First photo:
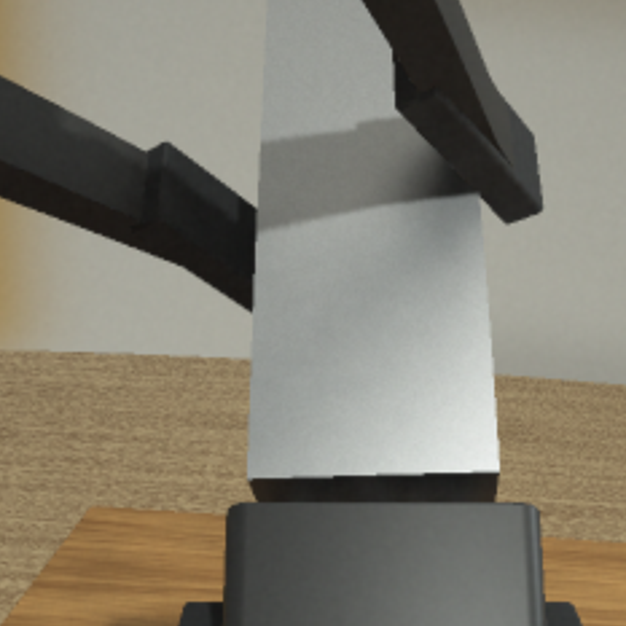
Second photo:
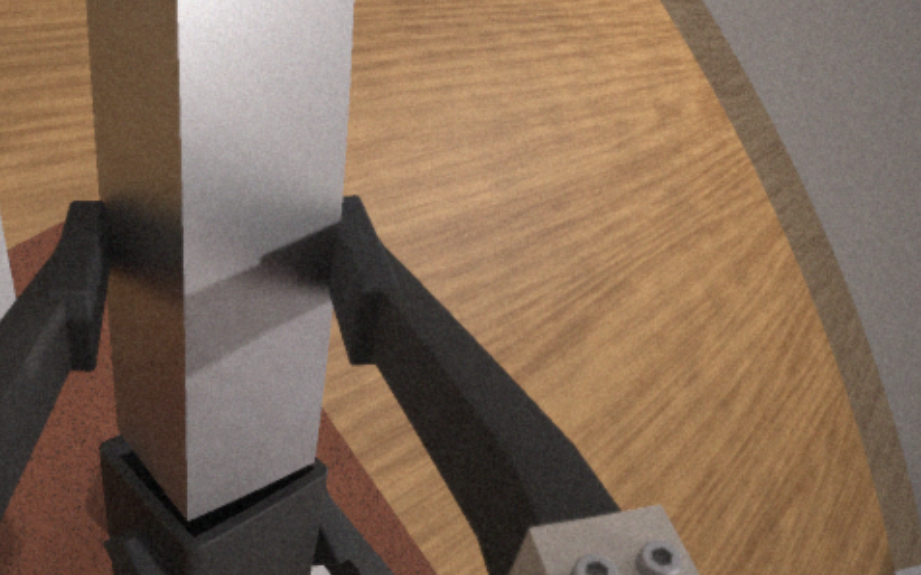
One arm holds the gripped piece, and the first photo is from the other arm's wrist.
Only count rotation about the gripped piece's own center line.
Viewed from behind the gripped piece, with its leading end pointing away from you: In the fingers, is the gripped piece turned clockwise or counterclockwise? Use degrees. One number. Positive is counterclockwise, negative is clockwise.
30
